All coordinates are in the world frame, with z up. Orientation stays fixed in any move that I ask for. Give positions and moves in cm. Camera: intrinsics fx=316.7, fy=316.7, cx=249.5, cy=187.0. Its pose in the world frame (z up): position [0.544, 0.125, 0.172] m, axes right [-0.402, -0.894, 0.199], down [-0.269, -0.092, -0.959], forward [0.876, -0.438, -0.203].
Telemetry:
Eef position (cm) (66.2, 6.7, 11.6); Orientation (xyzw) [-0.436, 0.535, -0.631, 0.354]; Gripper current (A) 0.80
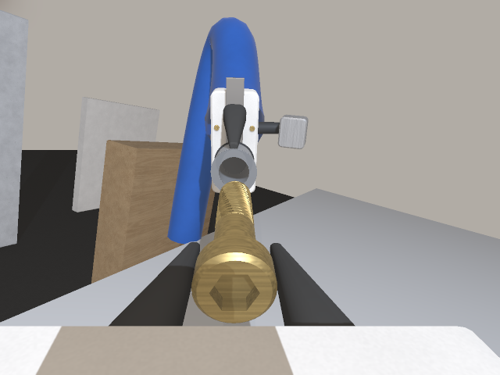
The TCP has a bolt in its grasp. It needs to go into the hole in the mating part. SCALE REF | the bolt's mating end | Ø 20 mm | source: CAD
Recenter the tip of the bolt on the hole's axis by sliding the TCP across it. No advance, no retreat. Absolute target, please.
(66.3, 7.0, 12.6)
